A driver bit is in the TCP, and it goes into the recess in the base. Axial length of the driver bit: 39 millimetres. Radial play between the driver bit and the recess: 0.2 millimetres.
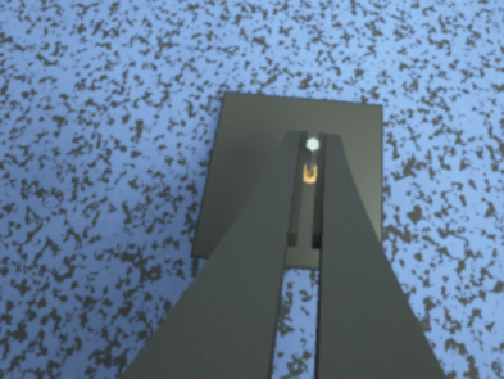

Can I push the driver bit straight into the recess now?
Yes. It's lined up and straight, so guide it straight in.
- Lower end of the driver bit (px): [310, 167]
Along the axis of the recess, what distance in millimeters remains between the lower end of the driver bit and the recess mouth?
Can't tell exactly when looking along the axis: about 14 to 30 mm. A look from the side would help.
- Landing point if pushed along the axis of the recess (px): [309, 173]
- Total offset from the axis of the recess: 0.2 mm
